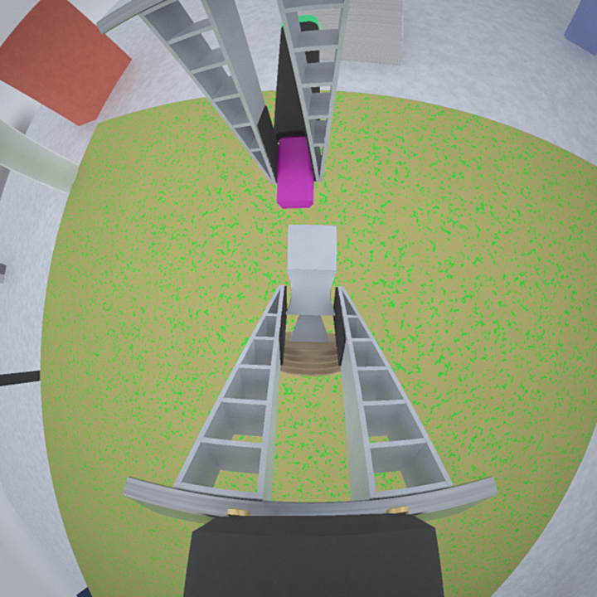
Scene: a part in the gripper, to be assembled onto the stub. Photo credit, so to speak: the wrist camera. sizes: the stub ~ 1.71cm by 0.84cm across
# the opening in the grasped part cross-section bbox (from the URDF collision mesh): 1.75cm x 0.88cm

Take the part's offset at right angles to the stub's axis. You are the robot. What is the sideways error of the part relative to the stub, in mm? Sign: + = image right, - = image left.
+8 mm

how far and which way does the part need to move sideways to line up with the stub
8 mm left

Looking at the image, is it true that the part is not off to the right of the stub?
No

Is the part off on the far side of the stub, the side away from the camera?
Yes

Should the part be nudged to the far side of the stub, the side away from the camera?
No

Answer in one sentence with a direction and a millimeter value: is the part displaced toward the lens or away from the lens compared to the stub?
It is displaced 7 mm away from the lens.
